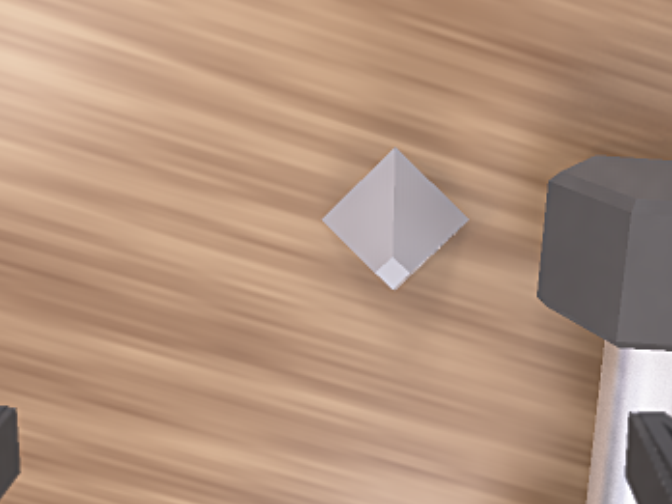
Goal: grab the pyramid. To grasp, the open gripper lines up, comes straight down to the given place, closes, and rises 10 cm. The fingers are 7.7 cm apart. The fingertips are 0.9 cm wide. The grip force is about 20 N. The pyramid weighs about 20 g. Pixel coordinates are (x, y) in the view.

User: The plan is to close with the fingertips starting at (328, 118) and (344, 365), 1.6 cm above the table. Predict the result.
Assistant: It slips out as the fingers close.
